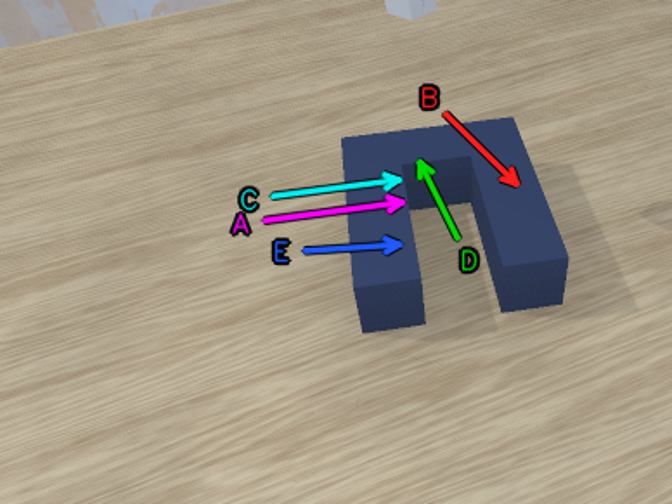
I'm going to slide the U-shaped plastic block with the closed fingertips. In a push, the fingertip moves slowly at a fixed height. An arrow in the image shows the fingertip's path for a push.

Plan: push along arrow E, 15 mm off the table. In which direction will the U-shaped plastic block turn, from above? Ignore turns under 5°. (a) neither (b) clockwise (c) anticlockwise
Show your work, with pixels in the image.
The push goes from (305, 250) to (399, 244).
In the image, it goes mostly right.
The center of mass is at (442, 208).
The push's line passes below the center of mass.
Pushing right, below the center of mass, turns it counterclockwise.
Answer: c
